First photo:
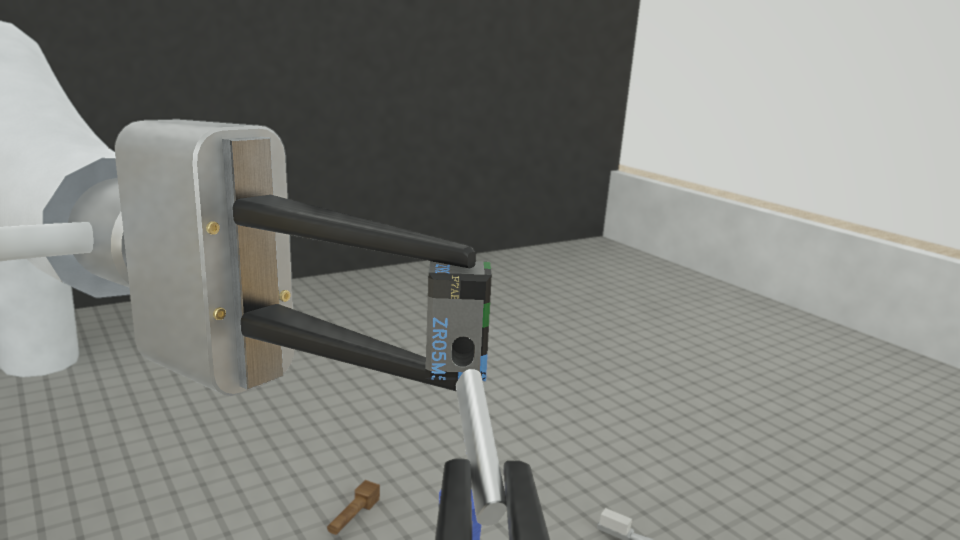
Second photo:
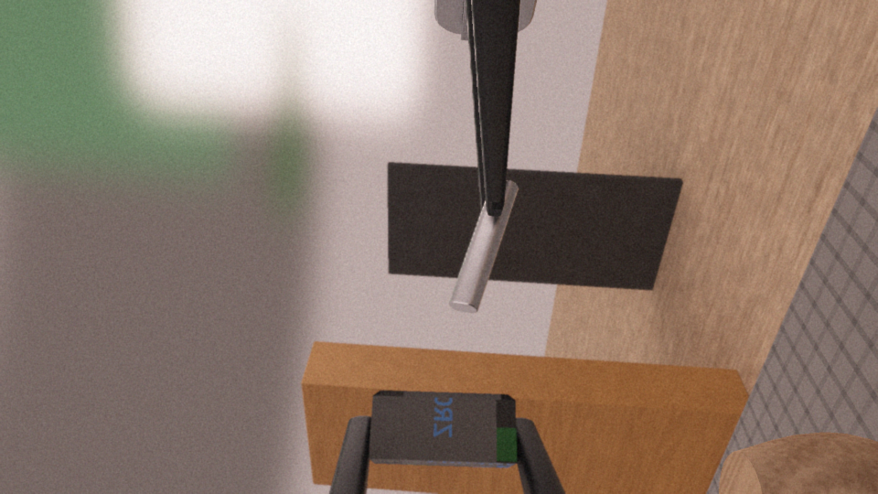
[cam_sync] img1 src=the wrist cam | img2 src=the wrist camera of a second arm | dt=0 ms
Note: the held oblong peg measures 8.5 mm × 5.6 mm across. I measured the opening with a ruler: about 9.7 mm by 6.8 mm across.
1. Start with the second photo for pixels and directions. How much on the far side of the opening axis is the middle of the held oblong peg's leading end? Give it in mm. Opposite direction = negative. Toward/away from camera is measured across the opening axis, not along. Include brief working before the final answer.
The second photo: tip at (462, 307), opening at (470, 399)
The first photo: tip at (468, 380), opening at (462, 352)
Let g be the gap along the axis, d the offset away from the second photo's camera, and s the offset to the right in the second photo
s ≈ -2.2 mm
In the second photo it looks 24.1 mm out along the axis: 0.99 g - 0.15 d = 24.1
In the first photo it looks 1.4 mm across the axis (right is positive): 1.0 d - 0.1 s = 1.4
Solving: g = 24.5 mm, d = 1.2 mm
Answer: 1.2
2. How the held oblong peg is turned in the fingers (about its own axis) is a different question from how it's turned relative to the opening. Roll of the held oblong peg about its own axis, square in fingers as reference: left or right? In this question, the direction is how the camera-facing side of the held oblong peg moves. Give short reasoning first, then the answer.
Across its tip, its midline runs from (448, 305) to (477, 310)
Square in the fingers, that would run from (448, 303) to (477, 312)
So it's rolled about 24° left
Answer: Left
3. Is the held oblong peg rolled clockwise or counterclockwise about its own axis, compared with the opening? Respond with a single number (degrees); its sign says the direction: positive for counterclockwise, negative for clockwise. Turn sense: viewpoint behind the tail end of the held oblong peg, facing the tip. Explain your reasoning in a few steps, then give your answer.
Across its tip, its midline runs from (448, 305) to (477, 310)
Matched to the opening, that would run from (448, 303) to (477, 312)
So it's rolled about 23° clockwise
Answer: -23
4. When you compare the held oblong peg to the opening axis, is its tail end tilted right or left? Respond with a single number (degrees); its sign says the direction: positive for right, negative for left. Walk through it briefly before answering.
Tip at (462, 307)
30 mm back along its center line: (493, 219)
If it were straight, that would be at (464, 208)
The difference has a component of 29.6 px right
At about 3.43 px/mm, that's 29.6 / 3.43 = 8.6 mm
Its tail end leans asin(8.6 / 30) = 17° that way, so its tip points left
Answer: 17
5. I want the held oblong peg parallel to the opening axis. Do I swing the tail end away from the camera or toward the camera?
Toward
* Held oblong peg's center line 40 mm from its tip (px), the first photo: (490, 503)
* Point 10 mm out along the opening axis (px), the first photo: (462, 365)
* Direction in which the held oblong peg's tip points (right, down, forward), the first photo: [-0.12, -0.54, 0.83]
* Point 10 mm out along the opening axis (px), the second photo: (470, 360)
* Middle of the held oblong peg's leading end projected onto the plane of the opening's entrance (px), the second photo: (461, 399)
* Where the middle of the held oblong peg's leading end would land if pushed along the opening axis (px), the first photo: (467, 345)
